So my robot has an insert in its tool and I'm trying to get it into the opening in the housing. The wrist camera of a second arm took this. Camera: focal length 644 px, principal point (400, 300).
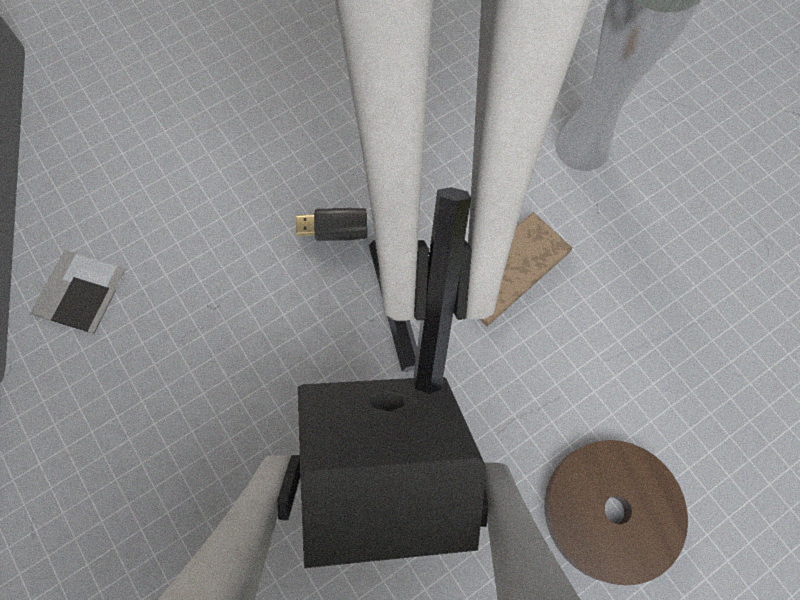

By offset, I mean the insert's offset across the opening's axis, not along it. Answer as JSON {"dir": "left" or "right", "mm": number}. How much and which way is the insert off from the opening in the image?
{"dir": "right", "mm": 9.2}

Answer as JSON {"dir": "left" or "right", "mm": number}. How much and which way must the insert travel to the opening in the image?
{"dir": "left", "mm": 9.2}

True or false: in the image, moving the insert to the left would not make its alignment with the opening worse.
True

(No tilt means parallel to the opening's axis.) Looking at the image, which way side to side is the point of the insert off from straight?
Left

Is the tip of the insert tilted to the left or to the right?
The tip is tilted to the left.

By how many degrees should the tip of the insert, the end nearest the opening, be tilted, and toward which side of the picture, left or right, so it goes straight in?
4° to the right

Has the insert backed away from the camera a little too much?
Yes

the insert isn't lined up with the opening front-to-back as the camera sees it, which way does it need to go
forward, toward the camera

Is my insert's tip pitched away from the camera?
Yes.
